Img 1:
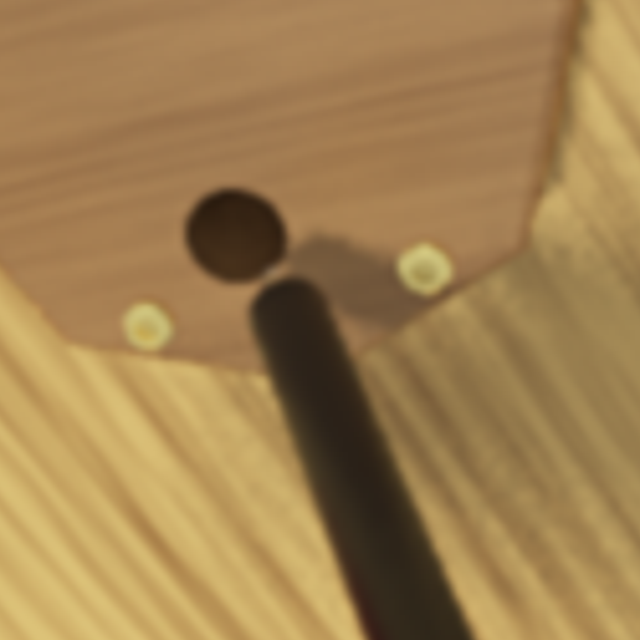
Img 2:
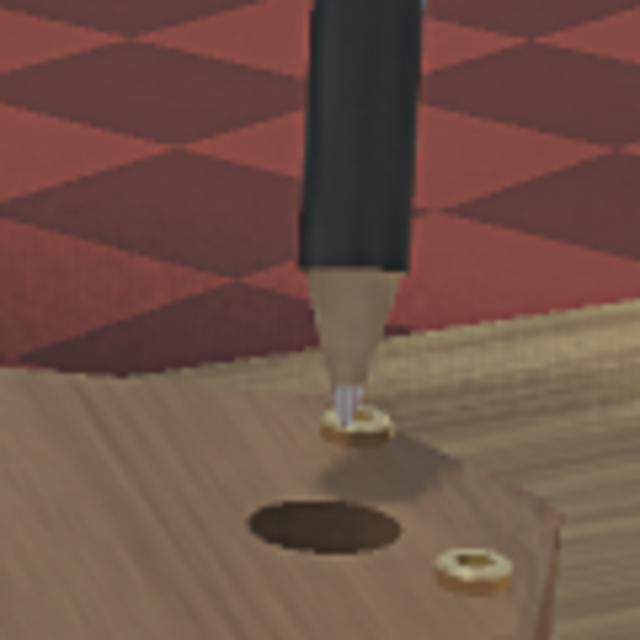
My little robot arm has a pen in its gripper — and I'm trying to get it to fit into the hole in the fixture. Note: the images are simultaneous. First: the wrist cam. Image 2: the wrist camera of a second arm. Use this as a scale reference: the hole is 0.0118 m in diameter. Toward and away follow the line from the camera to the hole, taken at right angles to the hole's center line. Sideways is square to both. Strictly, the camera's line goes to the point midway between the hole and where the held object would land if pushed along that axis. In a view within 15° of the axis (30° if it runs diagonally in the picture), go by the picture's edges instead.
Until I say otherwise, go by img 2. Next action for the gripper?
Swing the pen's tail end 20° to the near side, pivoting on its leading end. Move the pen 5.3 mm to the near side. Then slide it straight in.
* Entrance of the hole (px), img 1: (235, 237)
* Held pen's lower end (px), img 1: (271, 271)
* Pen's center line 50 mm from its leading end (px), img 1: (357, 488)
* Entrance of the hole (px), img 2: (324, 526)
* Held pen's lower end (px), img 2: (344, 425)
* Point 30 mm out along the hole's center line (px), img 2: (351, 137)
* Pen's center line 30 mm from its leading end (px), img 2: (367, 24)
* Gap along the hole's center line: 6.3 mm
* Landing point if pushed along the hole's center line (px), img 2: (339, 503)
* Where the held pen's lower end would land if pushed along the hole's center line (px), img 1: (282, 248)
